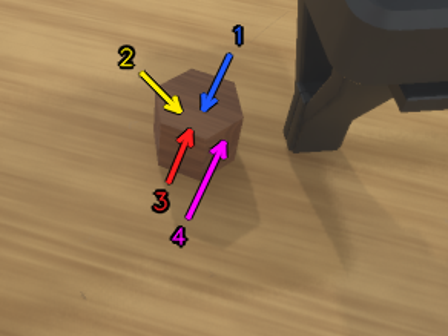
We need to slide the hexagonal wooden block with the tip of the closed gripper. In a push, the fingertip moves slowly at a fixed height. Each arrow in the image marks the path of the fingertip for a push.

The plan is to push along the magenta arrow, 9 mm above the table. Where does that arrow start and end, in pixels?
From (188, 217) to (223, 143)

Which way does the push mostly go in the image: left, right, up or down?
up

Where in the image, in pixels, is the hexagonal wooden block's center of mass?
(195, 124)

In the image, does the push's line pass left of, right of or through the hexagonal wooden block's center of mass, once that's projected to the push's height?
Right of it

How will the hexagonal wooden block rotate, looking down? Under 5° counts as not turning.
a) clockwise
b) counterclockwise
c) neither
b
